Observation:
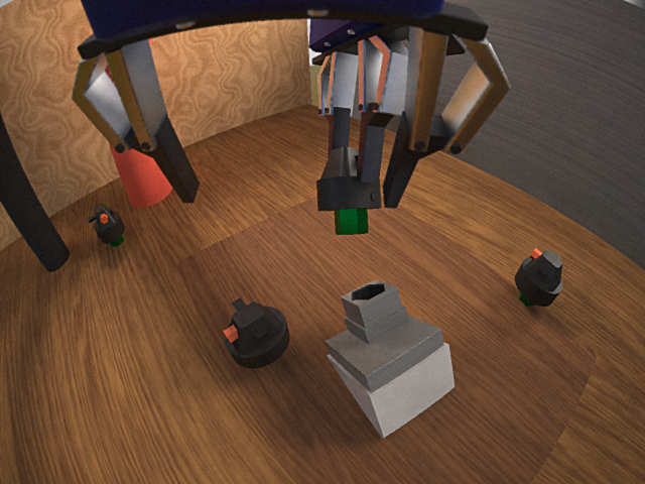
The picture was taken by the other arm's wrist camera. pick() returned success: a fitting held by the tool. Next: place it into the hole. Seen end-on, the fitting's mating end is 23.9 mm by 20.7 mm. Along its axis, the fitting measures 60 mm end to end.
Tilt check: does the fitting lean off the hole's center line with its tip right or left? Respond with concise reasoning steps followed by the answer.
Tip at (351, 234)
50 mm back along its center line: (347, 163)
If it were straight, that would be at (330, 166)
The difference has a component of 17.8 px right
At about 1.42 px/mm, that's 17.8 / 1.42 = 12.5 mm
Its rear end leans asin(12.5 / 50) = 14° that way, so its tip points left
Final answer: Left
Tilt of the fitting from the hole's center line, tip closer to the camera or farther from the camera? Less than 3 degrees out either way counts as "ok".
Closer
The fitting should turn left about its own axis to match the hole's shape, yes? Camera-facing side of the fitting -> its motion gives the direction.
Yes
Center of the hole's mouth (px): (367, 291)
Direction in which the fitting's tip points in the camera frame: [0.06, 1.00, 0.07]
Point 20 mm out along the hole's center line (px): (360, 267)
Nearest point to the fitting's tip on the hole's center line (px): (350, 234)
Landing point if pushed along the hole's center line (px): (369, 291)
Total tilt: 16 degrees
